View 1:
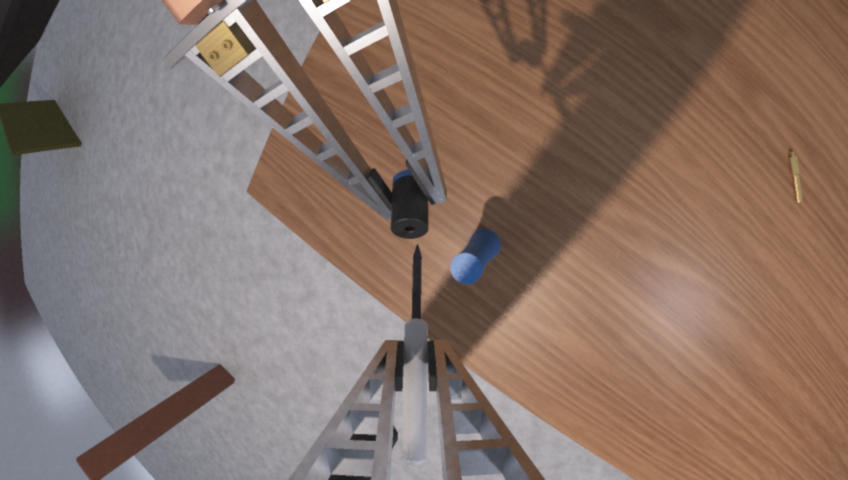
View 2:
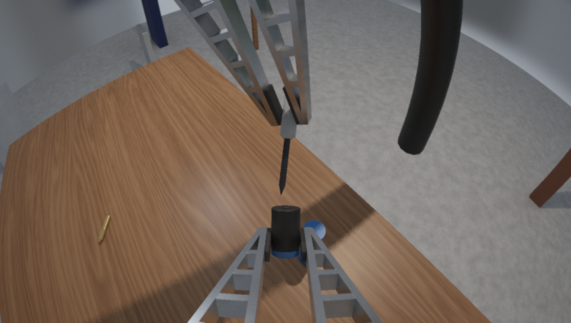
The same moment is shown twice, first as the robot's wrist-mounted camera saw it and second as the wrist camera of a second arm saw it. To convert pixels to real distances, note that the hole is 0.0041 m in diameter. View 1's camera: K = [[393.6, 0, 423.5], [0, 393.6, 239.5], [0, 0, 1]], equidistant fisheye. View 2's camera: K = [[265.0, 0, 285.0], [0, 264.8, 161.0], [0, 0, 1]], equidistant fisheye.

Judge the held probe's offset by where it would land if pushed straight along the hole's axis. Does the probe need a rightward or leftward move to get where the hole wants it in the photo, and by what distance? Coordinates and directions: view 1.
Leftward, 3 mm

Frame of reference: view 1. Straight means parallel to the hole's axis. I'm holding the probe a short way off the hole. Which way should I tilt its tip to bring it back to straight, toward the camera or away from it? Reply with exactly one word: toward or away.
away
